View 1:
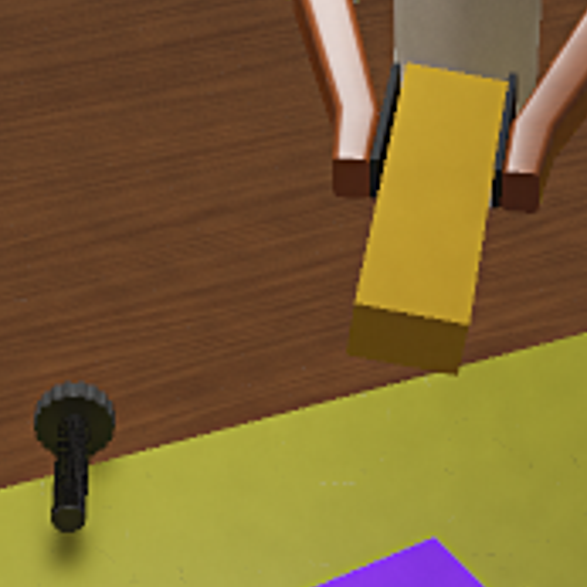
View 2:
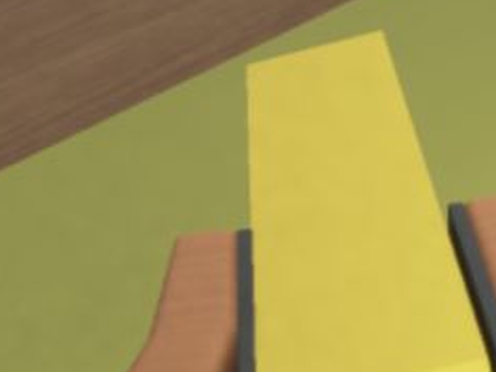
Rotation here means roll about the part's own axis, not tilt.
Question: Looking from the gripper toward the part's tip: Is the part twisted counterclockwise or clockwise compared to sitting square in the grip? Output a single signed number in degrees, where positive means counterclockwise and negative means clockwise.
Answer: 8

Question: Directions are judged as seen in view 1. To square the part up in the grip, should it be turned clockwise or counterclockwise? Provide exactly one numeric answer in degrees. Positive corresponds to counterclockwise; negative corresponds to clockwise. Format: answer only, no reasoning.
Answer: 8
